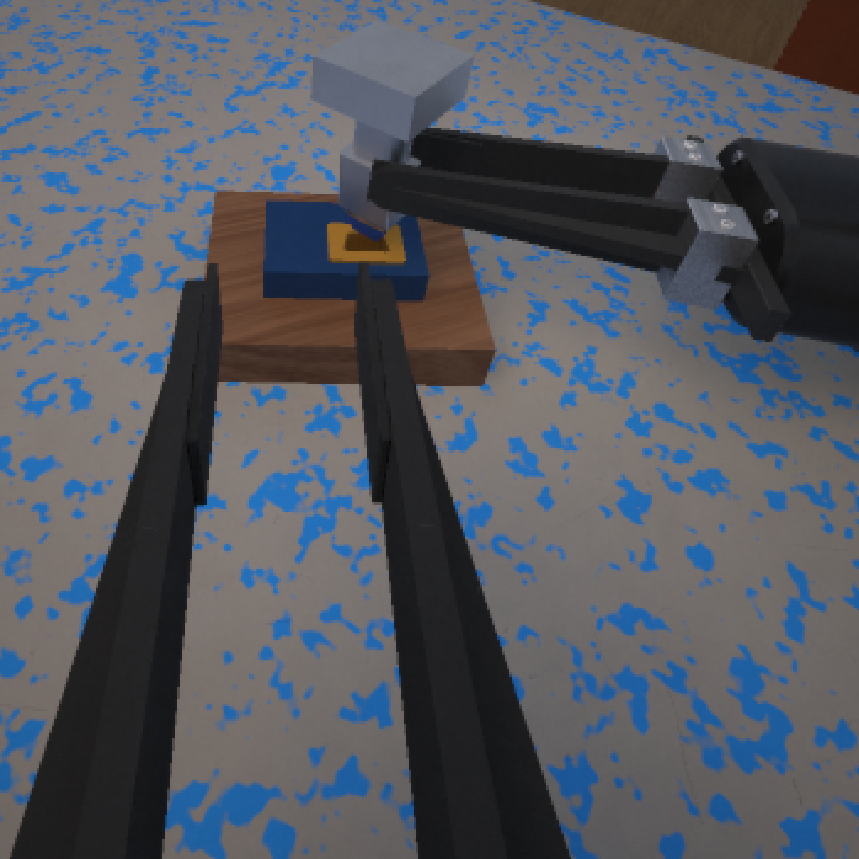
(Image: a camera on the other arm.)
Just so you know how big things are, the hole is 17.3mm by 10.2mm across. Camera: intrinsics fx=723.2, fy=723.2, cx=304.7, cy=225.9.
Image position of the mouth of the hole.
[365, 241]
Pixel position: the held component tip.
[369, 230]
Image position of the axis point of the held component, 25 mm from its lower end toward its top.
[377, 177]
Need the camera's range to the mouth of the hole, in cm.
27.1 cm
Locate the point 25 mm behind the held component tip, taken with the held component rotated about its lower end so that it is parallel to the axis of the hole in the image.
[377, 177]
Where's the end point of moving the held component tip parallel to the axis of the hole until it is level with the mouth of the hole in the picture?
[368, 235]
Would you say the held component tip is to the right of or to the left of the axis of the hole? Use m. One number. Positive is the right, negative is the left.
0.0007
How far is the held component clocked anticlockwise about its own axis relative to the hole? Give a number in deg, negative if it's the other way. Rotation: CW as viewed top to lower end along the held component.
-39
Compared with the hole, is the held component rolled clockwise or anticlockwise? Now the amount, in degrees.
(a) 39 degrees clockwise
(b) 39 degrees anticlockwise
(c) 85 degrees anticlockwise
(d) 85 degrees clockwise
a
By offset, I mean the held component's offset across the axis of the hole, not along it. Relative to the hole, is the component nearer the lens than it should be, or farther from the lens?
Farther
